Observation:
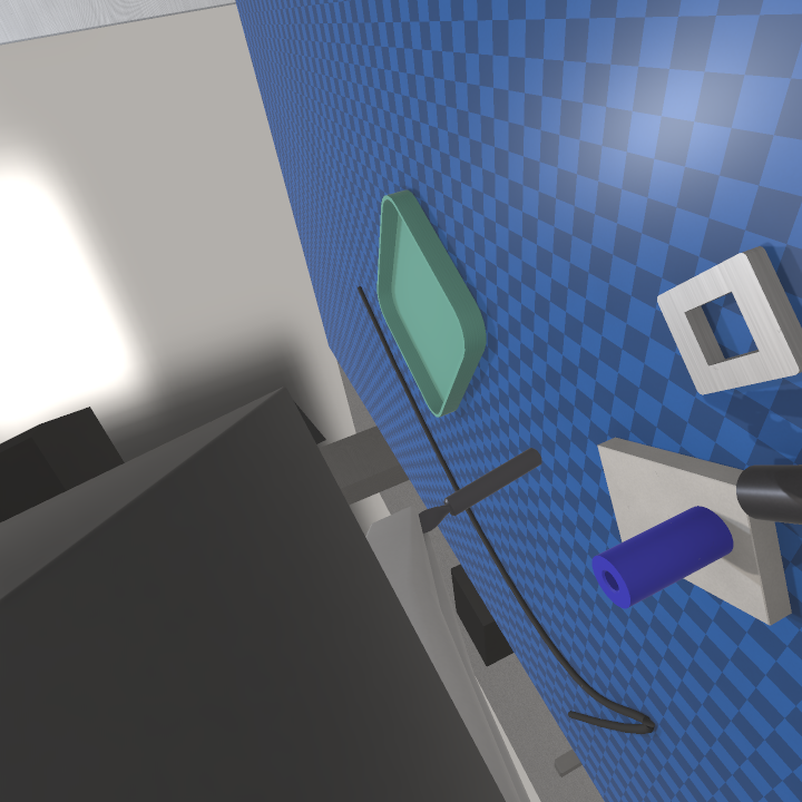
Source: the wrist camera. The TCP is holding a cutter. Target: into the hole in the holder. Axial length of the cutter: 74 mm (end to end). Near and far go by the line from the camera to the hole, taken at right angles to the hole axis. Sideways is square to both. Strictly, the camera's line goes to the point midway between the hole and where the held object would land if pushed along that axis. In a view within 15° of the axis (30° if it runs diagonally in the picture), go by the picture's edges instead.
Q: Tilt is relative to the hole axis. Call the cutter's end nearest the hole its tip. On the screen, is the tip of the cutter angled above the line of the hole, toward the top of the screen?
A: Yes

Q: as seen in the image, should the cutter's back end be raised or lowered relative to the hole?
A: it should be raised.

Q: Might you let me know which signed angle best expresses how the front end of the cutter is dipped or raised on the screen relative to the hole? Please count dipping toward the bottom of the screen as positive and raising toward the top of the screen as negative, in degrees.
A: -6°

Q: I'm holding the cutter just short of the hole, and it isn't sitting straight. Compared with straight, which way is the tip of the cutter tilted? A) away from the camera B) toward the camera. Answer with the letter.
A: B

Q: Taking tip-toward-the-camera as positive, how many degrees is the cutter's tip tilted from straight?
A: 4 degrees

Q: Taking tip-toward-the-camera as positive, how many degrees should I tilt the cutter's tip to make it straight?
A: -4 degrees

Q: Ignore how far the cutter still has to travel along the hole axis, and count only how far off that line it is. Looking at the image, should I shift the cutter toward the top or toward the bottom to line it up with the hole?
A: Shift it toward the bottom of the image.
